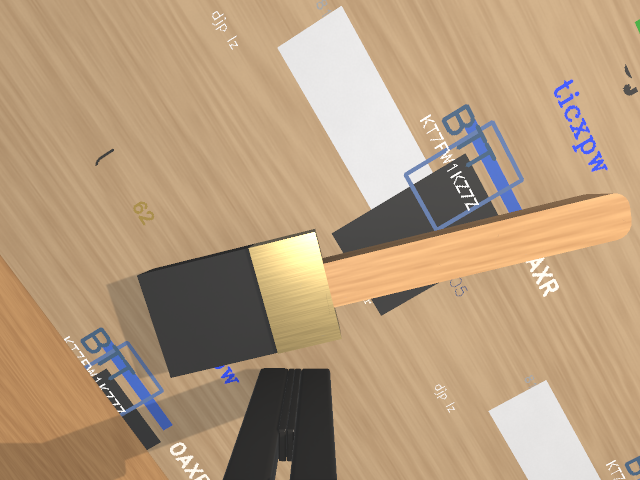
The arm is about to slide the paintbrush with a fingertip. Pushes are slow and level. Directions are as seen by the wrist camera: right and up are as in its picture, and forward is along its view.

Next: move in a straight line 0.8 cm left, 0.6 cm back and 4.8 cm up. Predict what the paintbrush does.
It slides, and turns clockwise by about 20° (seen from above).

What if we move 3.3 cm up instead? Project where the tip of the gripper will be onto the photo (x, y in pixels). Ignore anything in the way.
[295, 303]

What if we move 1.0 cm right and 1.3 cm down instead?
[318, 410]
